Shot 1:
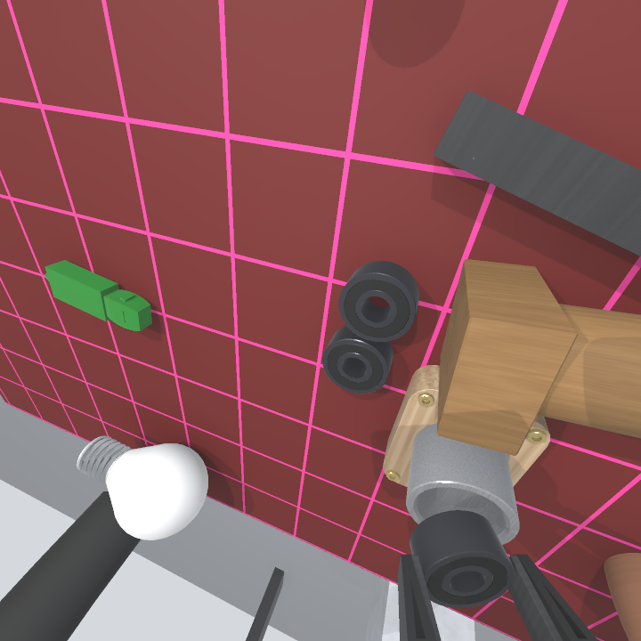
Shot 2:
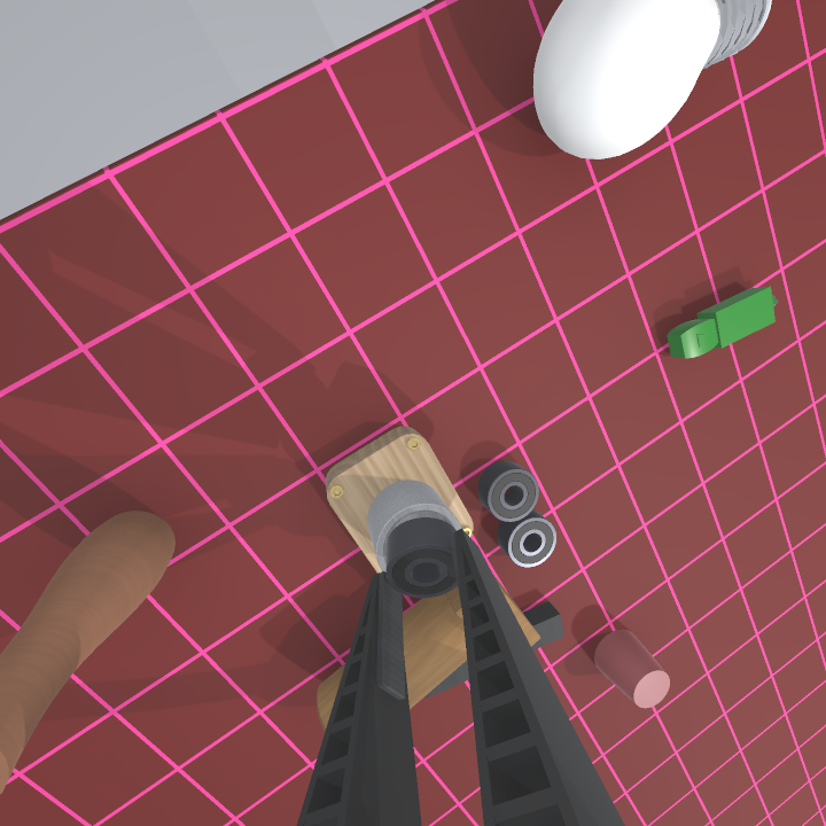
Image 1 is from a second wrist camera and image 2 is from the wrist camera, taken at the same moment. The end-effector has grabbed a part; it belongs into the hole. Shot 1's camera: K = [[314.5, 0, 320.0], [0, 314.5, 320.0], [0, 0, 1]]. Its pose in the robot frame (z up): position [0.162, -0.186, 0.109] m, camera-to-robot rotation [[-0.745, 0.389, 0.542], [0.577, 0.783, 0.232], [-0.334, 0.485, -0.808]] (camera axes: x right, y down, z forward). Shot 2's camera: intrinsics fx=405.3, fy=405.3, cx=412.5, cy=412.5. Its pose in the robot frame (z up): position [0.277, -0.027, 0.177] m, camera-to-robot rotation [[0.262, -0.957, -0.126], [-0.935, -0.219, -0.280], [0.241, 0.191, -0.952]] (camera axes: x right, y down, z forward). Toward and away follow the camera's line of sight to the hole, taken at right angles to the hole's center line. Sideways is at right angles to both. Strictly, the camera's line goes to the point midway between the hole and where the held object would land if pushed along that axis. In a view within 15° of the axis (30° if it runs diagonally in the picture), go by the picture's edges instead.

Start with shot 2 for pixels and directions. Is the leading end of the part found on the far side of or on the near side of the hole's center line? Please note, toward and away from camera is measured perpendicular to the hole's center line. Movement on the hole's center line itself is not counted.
near side

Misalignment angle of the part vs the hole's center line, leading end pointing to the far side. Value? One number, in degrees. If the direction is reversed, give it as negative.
-13

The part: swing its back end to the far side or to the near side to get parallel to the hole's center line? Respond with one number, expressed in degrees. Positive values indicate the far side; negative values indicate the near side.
-13

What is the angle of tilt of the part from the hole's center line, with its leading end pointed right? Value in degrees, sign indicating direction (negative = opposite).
17

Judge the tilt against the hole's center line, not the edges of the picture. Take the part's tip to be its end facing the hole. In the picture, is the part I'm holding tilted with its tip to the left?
No
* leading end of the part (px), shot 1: (451, 539)
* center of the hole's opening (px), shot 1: (459, 516)
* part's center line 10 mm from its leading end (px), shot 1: (464, 573)
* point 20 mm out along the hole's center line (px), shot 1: (460, 587)
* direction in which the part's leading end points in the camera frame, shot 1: [0.00, -0.38, 0.92]
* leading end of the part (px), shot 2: (423, 545)
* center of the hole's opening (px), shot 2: (421, 546)
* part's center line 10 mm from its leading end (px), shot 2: (425, 567)
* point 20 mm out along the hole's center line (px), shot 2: (436, 576)
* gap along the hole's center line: 6.0 mm
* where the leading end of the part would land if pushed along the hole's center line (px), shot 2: (419, 537)
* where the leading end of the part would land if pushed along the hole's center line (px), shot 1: (451, 520)
